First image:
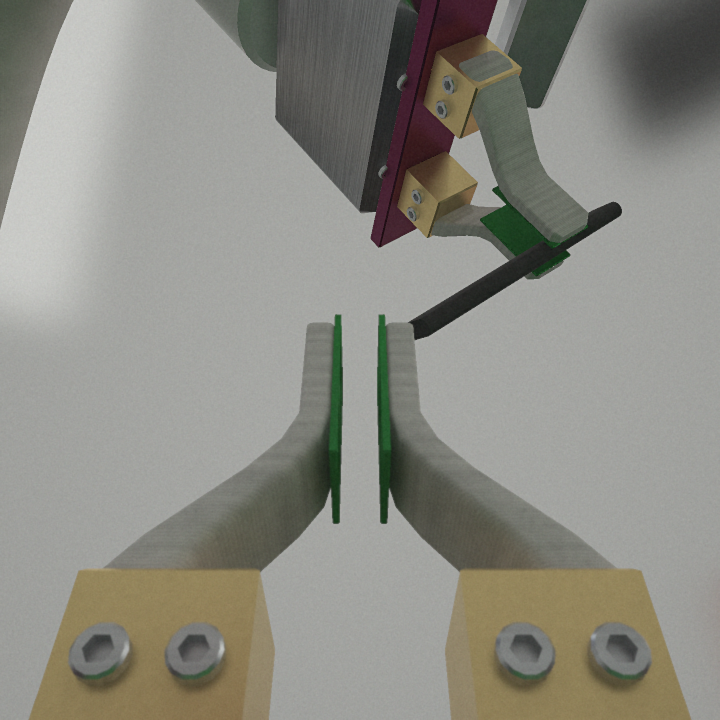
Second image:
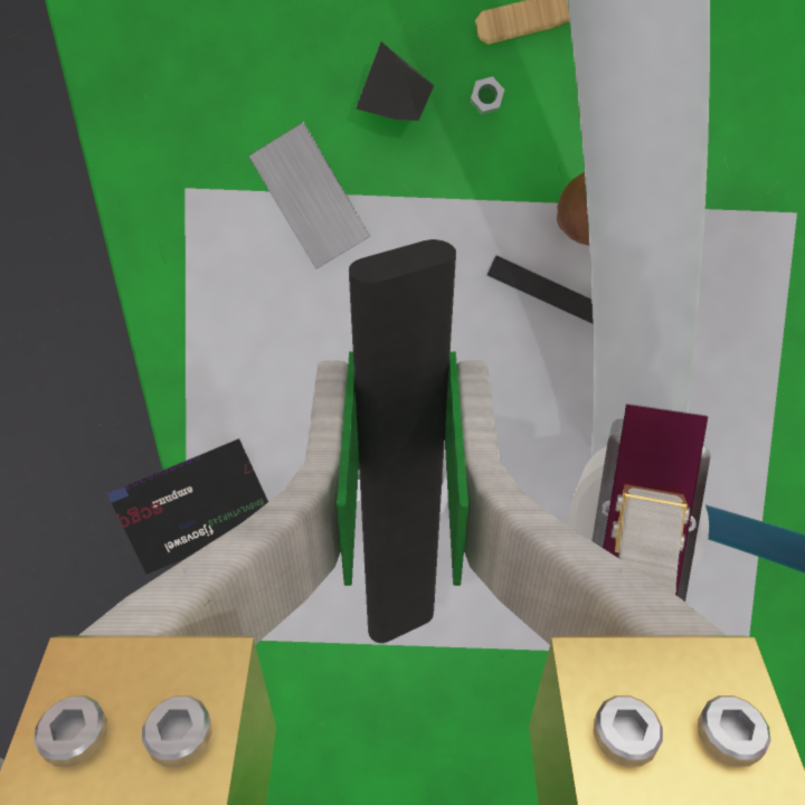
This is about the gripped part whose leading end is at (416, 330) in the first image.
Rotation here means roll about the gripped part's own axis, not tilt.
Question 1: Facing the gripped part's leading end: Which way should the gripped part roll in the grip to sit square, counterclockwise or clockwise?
counterclockwise

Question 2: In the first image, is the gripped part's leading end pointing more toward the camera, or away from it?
toward

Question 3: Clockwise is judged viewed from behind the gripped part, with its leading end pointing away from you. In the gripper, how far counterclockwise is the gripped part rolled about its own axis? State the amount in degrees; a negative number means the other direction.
28
